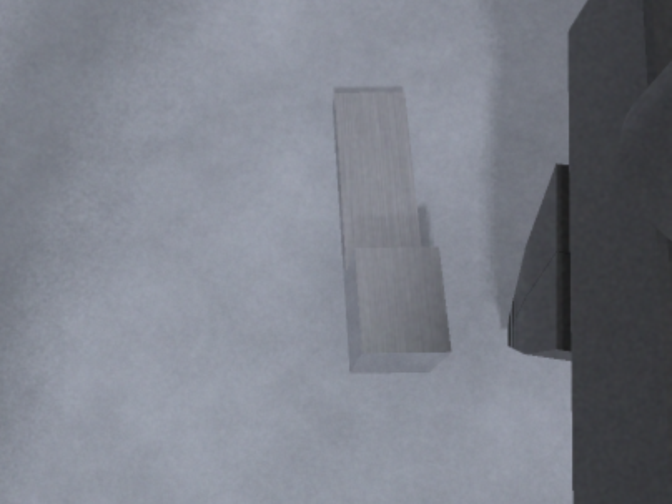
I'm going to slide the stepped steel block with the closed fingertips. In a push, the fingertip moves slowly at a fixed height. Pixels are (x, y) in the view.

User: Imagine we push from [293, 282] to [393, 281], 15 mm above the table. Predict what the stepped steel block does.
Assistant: It slides, and turns counterclockwise by about 15° (seen from above).
